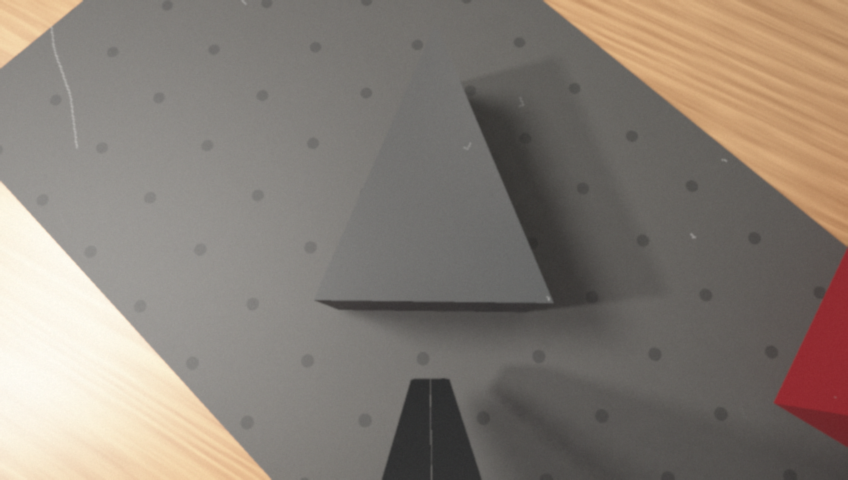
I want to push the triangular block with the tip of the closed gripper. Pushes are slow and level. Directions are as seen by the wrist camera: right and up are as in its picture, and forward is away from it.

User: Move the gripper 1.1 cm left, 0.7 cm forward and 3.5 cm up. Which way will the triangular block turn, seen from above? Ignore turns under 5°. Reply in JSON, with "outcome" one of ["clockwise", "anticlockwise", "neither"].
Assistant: {"outcome": "clockwise"}

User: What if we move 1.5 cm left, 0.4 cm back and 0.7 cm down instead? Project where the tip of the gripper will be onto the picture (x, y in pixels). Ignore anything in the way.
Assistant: (379, 416)

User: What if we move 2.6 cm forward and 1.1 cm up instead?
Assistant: (429, 335)

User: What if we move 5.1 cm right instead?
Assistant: (600, 388)

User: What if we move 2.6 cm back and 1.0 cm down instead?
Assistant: (431, 456)
